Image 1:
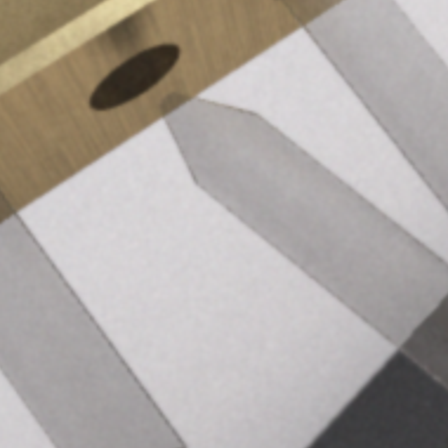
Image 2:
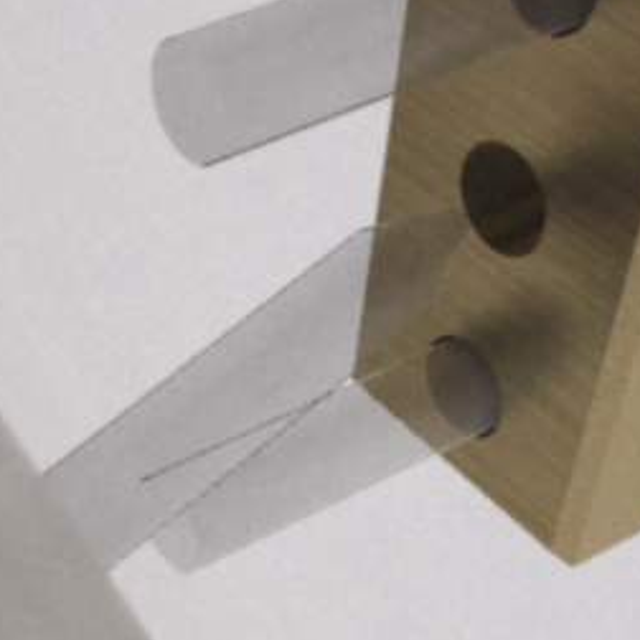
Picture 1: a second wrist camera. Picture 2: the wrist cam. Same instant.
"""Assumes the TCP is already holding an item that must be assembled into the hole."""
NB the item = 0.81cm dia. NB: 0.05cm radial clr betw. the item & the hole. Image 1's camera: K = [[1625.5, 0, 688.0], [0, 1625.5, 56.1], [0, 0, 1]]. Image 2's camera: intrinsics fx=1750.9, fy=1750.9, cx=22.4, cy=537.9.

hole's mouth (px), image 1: (135, 77)
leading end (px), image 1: (167, 101)
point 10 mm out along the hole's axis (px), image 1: (200, 163)
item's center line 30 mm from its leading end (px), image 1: (422, 305)
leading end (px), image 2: (459, 220)
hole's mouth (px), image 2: (501, 199)
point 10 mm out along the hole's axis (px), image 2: (397, 243)
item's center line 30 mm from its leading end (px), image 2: (163, 452)
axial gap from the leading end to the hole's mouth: 0.33 cm
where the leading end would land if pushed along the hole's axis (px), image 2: (492, 206)
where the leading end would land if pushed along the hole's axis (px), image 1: (146, 73)
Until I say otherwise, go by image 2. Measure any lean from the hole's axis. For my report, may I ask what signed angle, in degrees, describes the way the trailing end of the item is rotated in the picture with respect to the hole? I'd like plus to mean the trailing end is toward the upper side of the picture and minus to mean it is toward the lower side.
-13°
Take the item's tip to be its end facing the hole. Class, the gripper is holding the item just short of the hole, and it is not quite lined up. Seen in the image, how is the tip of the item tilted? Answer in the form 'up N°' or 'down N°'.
up 13°
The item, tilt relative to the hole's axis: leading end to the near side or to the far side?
near side
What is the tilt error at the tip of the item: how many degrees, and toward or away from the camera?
4° toward the camera
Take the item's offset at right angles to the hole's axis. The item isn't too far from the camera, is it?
Yes, it is.
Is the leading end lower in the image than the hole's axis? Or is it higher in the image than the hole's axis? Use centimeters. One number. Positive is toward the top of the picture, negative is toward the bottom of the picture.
-0.02
